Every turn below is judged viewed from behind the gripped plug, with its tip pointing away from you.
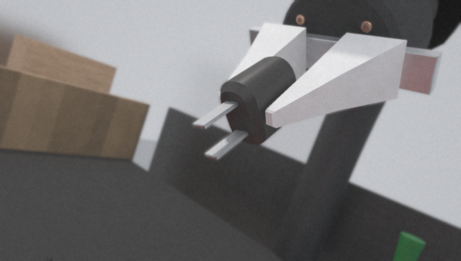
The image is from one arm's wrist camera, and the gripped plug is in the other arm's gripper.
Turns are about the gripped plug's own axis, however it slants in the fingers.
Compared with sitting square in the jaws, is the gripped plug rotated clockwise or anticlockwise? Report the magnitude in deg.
12.8 degrees clockwise
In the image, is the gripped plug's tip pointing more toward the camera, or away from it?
Toward
